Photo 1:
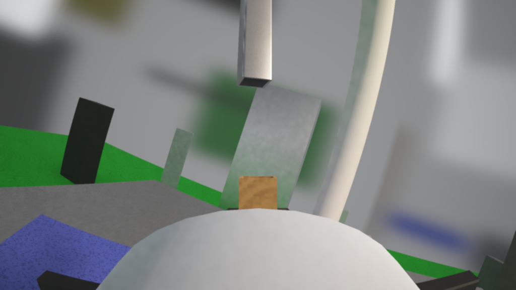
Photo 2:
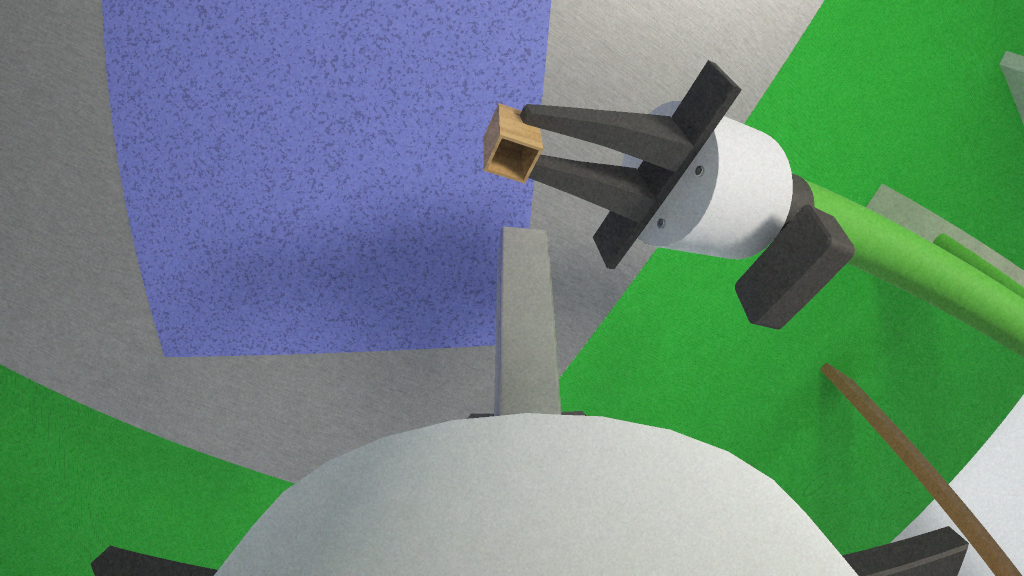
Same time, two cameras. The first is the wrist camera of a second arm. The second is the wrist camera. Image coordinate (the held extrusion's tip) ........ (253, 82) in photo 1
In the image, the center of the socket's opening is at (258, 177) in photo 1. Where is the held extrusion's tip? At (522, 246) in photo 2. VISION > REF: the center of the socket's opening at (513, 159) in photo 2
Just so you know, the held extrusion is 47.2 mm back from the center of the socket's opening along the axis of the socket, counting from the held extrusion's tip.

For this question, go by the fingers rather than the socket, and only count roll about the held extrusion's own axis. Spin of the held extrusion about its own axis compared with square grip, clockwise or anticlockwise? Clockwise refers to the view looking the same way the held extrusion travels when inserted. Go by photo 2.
Clockwise
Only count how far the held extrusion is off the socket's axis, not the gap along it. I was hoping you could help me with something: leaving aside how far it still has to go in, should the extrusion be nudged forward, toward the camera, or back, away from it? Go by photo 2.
forward
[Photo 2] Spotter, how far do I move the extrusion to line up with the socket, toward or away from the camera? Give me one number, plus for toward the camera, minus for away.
+3 mm
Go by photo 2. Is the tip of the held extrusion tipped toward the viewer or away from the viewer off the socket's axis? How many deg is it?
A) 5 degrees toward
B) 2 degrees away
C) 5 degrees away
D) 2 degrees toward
B
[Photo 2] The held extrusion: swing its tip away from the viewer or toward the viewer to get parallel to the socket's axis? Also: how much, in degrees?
2 degrees toward
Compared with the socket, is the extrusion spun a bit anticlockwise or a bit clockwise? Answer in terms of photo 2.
anticlockwise
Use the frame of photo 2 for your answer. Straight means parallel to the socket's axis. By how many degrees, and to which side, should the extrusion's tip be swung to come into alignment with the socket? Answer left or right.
2 degrees, left
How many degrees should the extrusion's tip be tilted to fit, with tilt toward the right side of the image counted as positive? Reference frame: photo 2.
-2°
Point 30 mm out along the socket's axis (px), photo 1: (258, 116)
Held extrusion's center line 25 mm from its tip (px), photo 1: (254, 39)
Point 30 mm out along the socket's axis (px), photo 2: (516, 207)
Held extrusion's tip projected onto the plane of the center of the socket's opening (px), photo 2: (515, 165)
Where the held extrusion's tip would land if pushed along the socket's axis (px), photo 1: (253, 177)
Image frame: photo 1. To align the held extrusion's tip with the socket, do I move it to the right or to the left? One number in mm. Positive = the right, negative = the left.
2
